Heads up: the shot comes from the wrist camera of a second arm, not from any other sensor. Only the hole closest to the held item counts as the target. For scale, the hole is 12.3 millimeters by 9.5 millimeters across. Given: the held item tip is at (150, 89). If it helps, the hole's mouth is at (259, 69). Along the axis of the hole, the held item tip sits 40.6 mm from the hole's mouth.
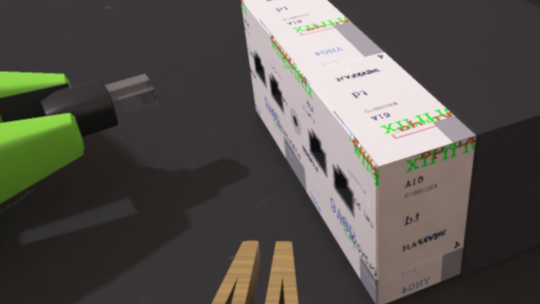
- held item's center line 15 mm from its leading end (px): (109, 101)
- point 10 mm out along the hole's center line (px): (234, 75)
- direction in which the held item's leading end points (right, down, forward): [0.84, -0.32, 0.44]
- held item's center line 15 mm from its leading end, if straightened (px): (108, 99)
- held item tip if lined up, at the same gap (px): (152, 95)
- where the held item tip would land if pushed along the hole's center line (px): (256, 64)
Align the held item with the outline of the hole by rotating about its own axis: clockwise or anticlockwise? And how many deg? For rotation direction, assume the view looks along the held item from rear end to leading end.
anticlockwise, 2°
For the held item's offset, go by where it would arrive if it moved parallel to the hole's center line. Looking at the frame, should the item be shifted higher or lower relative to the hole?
Lower
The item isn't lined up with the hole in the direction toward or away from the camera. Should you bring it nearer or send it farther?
Nearer
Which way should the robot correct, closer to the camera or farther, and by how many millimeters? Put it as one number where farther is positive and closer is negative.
-3.4 mm
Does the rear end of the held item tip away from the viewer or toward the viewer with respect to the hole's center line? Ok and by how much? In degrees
toward, 8°
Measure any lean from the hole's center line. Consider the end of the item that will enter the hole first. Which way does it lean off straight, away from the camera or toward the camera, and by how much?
Away from the camera, 8°
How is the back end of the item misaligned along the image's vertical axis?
Tilted down
